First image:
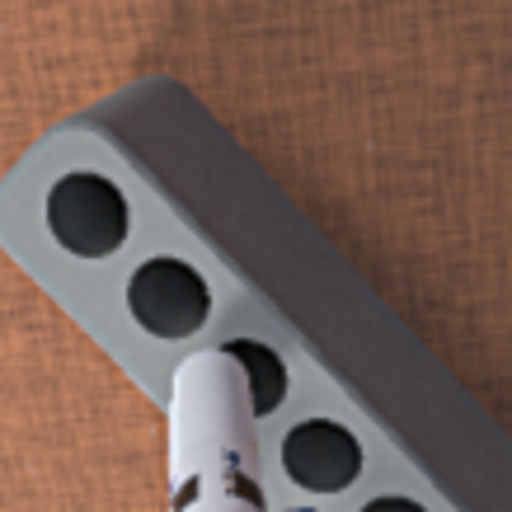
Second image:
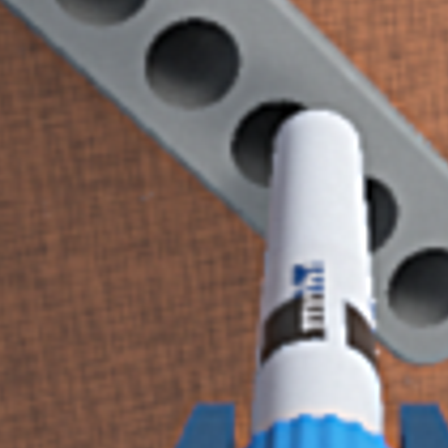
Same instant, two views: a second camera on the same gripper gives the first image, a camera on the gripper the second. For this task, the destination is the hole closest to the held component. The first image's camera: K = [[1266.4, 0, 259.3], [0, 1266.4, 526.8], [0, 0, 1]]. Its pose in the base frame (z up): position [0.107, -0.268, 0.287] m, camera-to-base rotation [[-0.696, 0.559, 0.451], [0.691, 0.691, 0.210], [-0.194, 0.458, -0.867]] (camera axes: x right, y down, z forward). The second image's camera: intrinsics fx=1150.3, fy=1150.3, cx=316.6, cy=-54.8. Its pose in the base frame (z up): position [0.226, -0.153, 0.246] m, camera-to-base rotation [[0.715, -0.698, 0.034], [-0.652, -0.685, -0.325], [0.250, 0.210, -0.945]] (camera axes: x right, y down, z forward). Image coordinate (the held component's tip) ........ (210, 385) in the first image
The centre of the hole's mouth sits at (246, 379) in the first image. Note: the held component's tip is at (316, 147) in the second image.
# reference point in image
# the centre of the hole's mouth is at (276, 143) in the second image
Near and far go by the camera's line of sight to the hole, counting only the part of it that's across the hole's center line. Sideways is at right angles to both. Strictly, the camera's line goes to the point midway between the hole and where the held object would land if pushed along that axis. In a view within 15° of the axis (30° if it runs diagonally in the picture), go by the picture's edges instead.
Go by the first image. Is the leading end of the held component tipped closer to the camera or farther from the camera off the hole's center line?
Farther

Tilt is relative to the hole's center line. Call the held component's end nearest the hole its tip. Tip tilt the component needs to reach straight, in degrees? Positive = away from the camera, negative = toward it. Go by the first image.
-9°

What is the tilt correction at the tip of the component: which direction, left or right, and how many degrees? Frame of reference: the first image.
Right, 11°

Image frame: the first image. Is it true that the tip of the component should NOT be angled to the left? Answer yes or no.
yes

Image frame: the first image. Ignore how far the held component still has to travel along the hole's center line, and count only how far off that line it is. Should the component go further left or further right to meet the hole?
right

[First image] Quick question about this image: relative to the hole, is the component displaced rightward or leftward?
It's displaced leftward.

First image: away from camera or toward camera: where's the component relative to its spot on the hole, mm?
away from camera, 3 mm
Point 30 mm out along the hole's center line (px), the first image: (211, 440)
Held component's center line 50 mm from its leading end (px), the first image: (217, 489)
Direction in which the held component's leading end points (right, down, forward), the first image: [-0.06, -0.43, 0.90]
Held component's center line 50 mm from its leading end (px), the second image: (316, 306)
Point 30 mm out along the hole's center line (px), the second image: (320, 218)
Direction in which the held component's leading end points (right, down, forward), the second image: [0.00, -0.25, 0.97]
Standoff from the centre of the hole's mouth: 4 mm
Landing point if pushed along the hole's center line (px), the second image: (311, 140)
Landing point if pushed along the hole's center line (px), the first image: (215, 378)
